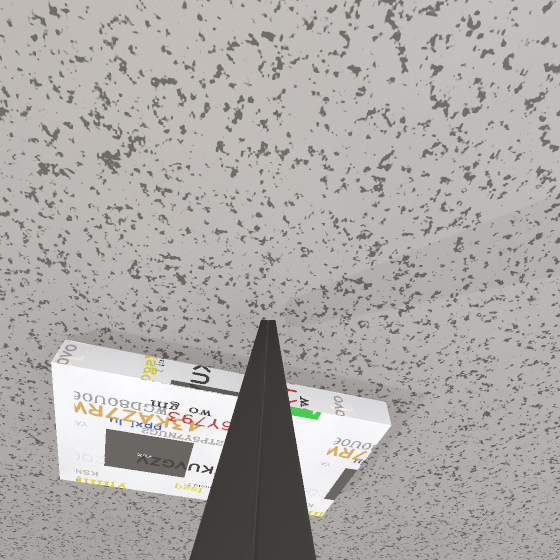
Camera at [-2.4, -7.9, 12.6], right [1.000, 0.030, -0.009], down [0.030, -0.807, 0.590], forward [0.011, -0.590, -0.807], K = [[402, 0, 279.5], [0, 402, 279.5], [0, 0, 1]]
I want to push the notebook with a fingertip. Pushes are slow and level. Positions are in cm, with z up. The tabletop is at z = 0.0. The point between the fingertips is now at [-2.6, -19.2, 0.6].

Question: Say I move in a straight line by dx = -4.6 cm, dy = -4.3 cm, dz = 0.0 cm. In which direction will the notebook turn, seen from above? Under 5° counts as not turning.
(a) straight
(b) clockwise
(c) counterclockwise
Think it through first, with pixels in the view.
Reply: The push goes from [269, 330] to [169, 394].
In the view, it goes mostly left.
The center of mass is at [214, 442].
The push's line passes above the center of mass.
Pushing left, above the center of mass, turns it counterclockwise.
Answer: c

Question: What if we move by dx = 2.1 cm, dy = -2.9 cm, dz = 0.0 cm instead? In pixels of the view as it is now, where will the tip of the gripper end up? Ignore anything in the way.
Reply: [315, 379]

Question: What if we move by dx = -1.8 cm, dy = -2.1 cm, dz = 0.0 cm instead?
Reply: [227, 363]
